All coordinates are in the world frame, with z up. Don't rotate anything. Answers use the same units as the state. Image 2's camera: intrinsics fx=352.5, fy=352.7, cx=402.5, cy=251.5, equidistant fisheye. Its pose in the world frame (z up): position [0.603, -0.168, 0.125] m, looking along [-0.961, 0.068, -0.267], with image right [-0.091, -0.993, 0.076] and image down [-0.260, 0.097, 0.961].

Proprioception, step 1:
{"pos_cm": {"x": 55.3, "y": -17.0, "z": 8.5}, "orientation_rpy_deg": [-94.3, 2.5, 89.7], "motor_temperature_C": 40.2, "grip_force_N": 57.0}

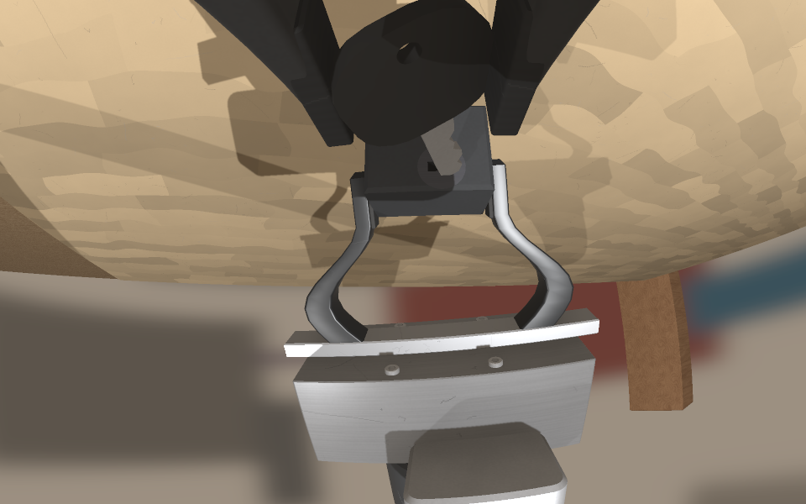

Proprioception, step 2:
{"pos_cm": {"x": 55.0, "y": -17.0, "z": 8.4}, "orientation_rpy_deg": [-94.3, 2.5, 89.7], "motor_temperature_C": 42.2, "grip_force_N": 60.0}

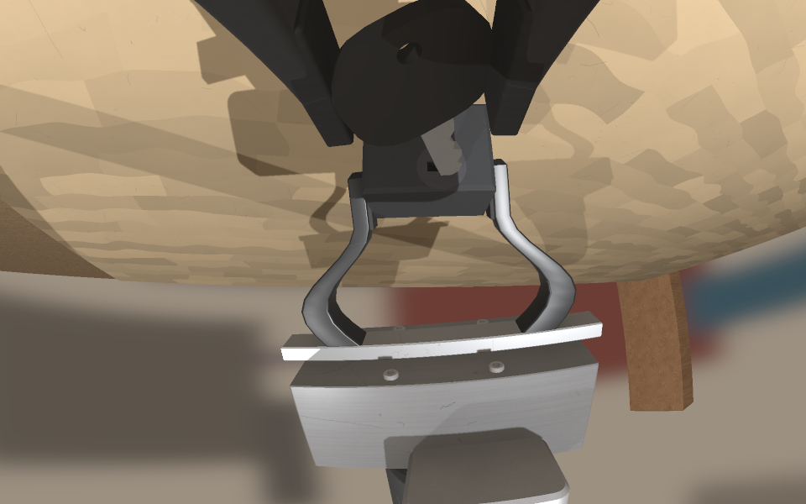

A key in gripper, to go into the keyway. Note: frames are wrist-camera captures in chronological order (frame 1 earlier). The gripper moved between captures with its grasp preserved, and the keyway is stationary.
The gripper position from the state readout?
{"x": 55.0, "y": -17.0, "z": 8.4}

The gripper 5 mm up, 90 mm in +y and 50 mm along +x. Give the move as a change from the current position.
{"x": 5.0, "y": 9.0, "z": 0.5}
